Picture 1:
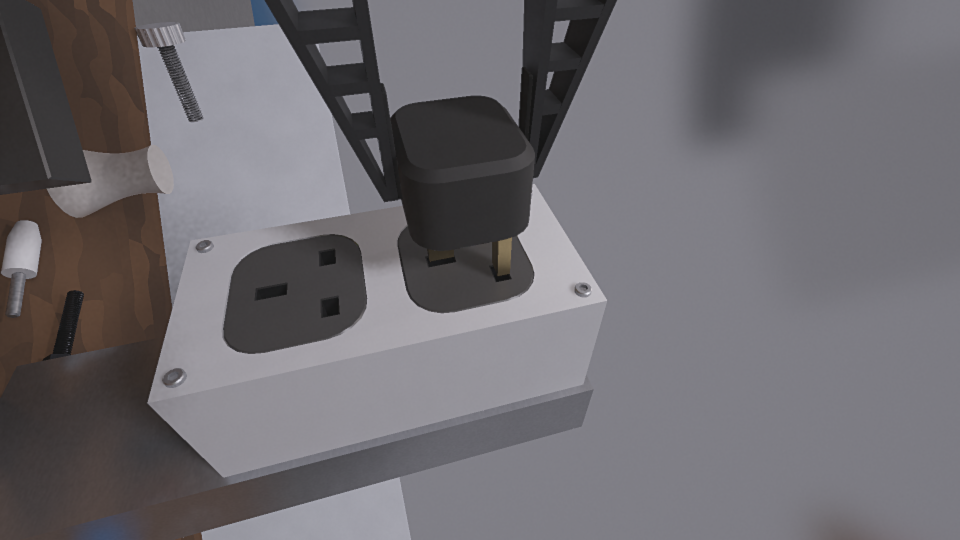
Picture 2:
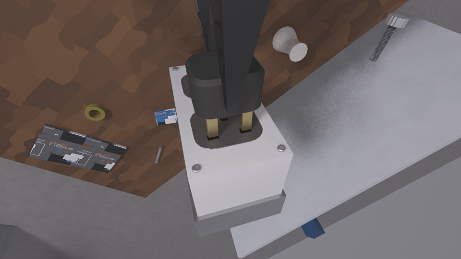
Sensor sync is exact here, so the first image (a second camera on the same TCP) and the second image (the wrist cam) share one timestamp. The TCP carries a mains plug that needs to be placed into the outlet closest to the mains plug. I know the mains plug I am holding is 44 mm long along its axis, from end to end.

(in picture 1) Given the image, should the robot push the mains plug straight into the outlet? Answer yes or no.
Yes. It's lined up and straight, so guide it straight in.
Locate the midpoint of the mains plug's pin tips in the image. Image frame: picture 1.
(463, 251)
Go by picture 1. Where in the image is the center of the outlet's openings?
(462, 255)
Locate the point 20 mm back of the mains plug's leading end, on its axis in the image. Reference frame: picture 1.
(461, 202)
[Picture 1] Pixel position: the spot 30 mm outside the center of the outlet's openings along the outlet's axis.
(459, 178)
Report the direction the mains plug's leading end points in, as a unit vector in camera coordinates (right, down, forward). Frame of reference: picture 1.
[0.00, 0.71, 0.70]
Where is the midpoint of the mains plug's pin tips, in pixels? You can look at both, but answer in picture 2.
(225, 122)
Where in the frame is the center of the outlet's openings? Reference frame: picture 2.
(225, 123)
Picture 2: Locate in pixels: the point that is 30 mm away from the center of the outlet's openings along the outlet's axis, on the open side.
(224, 86)
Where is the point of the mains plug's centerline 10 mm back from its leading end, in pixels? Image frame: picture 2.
(225, 110)
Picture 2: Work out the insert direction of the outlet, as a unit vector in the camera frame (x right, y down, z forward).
[0.00, 0.71, 0.70]
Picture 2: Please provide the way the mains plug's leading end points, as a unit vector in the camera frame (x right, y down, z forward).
[0.00, 0.71, 0.70]
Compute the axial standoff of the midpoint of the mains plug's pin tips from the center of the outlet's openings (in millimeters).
1 mm
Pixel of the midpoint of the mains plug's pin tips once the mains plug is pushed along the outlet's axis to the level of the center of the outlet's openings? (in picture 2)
(225, 123)
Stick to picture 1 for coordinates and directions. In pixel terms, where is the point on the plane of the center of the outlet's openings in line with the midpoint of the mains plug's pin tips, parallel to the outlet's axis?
(463, 254)
